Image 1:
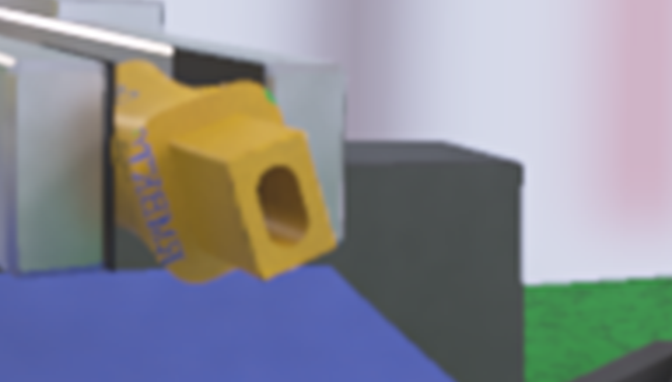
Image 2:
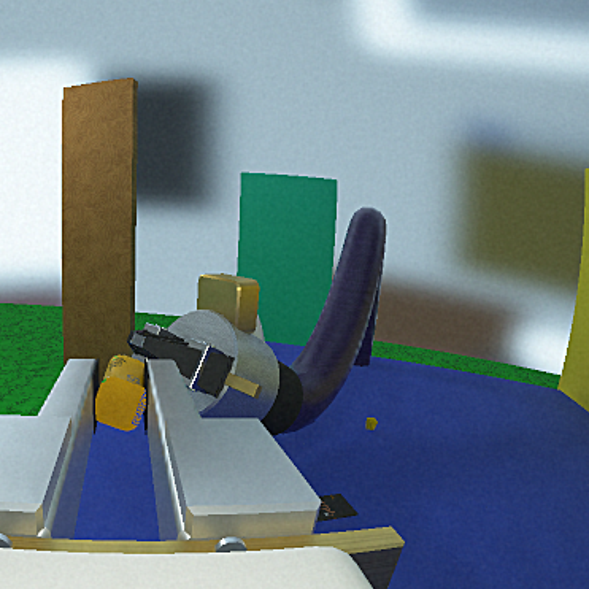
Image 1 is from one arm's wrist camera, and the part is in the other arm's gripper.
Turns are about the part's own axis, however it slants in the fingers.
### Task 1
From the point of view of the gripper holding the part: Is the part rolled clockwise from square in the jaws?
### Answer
Yes

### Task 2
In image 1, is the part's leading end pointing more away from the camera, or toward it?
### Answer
Toward
